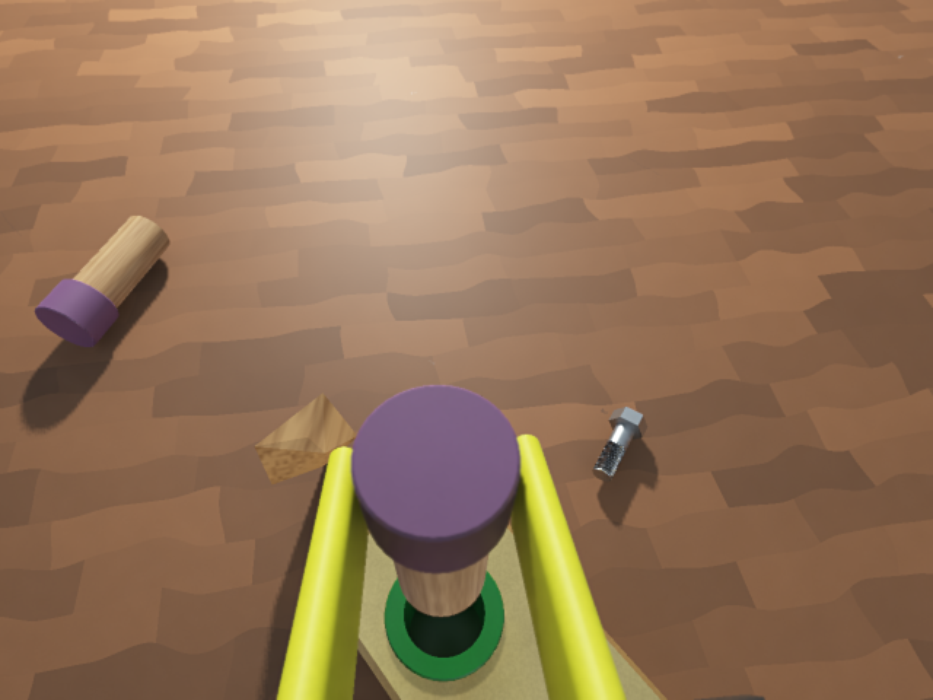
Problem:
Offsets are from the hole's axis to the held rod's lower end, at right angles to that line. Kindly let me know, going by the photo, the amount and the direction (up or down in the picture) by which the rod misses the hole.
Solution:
Up, 3.0 mm
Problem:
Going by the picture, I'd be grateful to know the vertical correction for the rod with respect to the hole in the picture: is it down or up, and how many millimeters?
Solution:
Down, 3.0 mm
